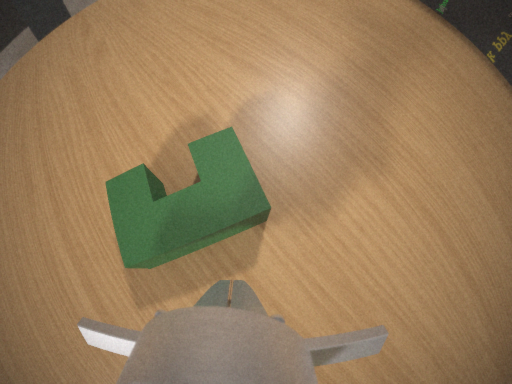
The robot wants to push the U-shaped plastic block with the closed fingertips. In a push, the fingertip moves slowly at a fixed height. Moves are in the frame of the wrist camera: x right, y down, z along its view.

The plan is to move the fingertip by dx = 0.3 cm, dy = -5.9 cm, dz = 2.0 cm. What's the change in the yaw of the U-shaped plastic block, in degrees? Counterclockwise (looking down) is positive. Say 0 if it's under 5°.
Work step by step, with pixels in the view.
The push goes from (232, 283) to (239, 170).
In the view, it goes mostly up.
The center of mass is at (187, 206).
The push's line passes right of the center of mass.
Pushing up, right of the center of mass, turns it counterclockwise.
Answer: 35

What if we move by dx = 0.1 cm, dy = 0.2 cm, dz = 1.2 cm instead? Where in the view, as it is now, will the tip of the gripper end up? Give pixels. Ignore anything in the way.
(236, 279)

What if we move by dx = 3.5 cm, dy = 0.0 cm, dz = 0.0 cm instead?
(298, 282)

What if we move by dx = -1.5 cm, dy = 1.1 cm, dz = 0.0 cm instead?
(205, 300)

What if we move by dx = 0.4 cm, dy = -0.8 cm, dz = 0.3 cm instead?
(239, 267)

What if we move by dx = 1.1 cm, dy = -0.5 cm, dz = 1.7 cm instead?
(254, 264)

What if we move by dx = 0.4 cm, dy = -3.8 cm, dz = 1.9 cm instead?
(241, 207)
